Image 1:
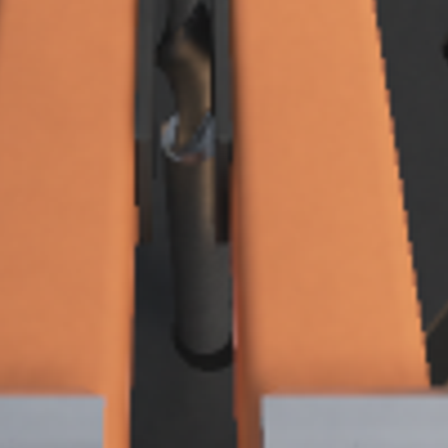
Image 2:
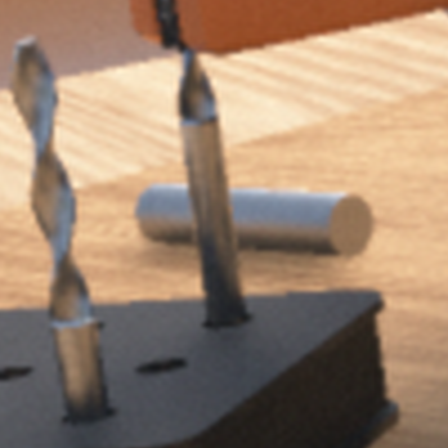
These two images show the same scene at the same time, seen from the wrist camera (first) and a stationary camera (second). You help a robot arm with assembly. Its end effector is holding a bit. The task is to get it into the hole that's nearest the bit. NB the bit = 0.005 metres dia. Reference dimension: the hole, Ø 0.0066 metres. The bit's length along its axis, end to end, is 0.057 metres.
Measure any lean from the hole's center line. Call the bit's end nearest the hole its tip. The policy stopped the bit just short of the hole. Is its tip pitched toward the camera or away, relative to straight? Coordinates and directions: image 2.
Its tip is pitched away from the camera.
